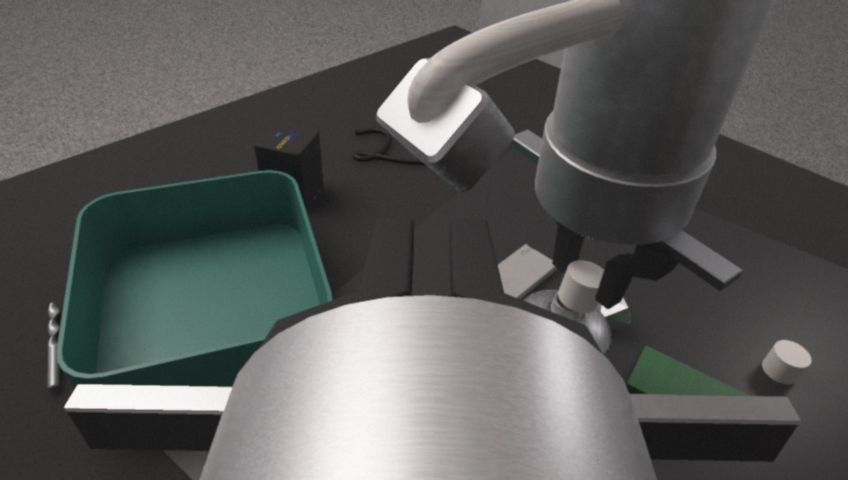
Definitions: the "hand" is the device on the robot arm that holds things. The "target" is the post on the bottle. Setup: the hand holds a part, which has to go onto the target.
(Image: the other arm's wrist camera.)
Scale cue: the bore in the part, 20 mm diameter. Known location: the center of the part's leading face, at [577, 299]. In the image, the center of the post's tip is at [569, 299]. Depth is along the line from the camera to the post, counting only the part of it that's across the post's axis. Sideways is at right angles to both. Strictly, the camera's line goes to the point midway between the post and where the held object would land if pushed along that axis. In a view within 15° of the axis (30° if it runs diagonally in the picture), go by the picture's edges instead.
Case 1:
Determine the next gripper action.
Swing the part's back end 3.3 degrees to the left and 5.7 degrees toward the viewer, pivoting on its lower end. Move the part 4.0 mm to the left and 3.3 mm away from the viewer. Then push it straight on.
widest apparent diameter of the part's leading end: 41 px
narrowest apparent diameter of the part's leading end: 25 px
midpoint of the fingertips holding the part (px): [585, 281]
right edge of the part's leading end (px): [597, 306]
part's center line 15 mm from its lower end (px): [586, 279]
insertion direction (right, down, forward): [-0.05, 0.75, 0.66]
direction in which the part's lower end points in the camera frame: [-0.14, 0.79, 0.60]
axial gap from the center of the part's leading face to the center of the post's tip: 5.5 mm
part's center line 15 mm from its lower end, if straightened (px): [583, 280]
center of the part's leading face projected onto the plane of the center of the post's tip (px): [575, 305]
